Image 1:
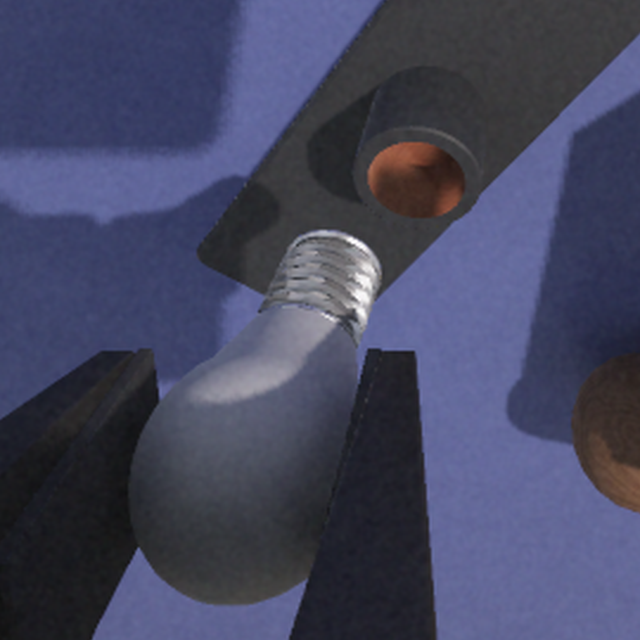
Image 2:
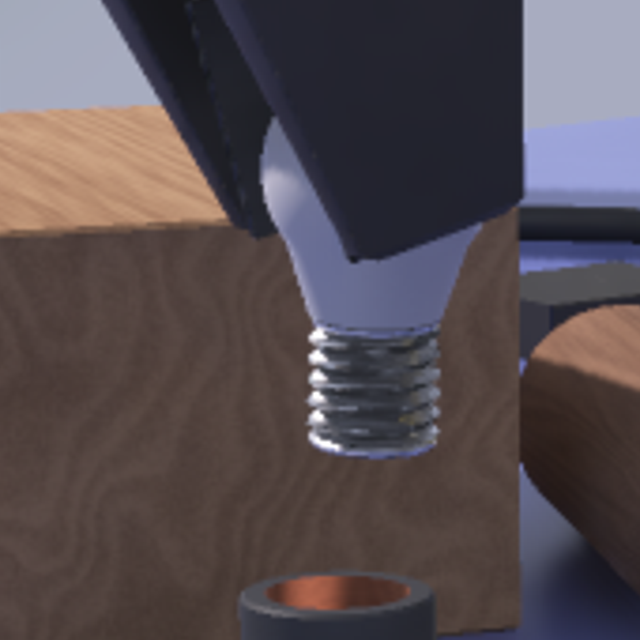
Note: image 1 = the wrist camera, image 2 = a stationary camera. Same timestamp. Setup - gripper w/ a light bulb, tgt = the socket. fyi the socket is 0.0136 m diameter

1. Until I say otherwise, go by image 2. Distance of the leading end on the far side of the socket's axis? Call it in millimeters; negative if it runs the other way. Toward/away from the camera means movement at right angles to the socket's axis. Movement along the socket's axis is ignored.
-7.3
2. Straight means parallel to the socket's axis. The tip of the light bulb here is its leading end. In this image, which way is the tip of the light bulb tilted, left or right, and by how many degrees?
Left, 2 degrees
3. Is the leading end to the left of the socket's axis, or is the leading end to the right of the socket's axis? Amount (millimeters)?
Right, 3.4 mm
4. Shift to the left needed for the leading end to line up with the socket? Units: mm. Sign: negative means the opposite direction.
3.4
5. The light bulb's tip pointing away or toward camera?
away
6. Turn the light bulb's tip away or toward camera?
toward
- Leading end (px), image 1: (335, 263)
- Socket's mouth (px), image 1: (416, 181)
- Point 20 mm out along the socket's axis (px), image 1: (395, 293)
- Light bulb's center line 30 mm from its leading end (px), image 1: (232, 519)
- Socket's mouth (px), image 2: (337, 592)
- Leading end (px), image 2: (372, 442)
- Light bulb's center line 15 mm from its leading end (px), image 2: (376, 281)
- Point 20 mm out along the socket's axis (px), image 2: (334, 379)
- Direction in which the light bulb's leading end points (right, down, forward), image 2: [-0.03, 0.97, 0.24]
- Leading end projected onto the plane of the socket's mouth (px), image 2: (374, 610)
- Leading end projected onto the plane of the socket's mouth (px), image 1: (359, 181)
